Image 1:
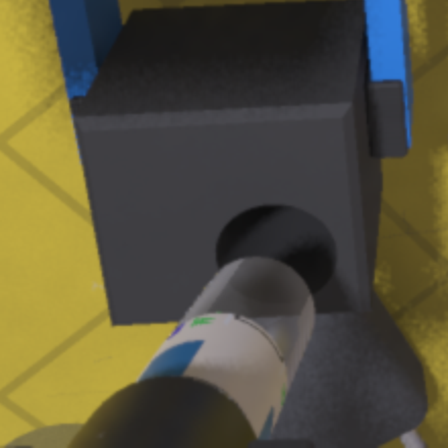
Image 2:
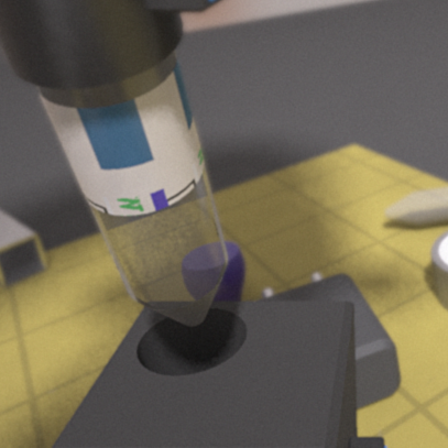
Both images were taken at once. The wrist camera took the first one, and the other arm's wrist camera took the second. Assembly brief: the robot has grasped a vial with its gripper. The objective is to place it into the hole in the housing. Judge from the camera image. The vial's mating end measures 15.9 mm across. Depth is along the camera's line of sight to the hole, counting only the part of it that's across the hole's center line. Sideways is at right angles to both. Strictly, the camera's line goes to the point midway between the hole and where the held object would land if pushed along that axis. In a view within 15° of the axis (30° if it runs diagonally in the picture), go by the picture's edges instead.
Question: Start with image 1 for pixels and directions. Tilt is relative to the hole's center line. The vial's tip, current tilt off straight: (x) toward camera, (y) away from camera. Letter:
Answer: y

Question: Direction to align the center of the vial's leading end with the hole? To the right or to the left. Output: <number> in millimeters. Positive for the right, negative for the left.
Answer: -1

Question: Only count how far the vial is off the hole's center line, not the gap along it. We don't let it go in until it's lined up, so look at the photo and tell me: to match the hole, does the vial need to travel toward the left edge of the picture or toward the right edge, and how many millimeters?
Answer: Toward the left edge, 1 mm

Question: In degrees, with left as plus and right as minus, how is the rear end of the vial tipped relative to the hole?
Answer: +7°

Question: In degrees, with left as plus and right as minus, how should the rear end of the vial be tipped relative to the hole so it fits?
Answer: -7°

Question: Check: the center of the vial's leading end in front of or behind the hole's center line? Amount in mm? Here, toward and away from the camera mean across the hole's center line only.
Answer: behind, 2 mm

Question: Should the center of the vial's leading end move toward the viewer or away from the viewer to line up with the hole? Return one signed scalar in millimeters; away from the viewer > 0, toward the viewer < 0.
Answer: -2
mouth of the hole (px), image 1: (276, 254)
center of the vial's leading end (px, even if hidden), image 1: (276, 280)
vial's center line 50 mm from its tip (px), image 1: (186, 439)
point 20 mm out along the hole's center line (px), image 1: (255, 355)
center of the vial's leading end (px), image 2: (194, 316)
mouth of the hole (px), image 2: (193, 339)
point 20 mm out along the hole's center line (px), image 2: (180, 235)
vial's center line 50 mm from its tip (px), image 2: (115, 88)
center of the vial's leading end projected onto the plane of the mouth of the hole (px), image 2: (196, 331)
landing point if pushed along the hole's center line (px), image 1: (279, 266)
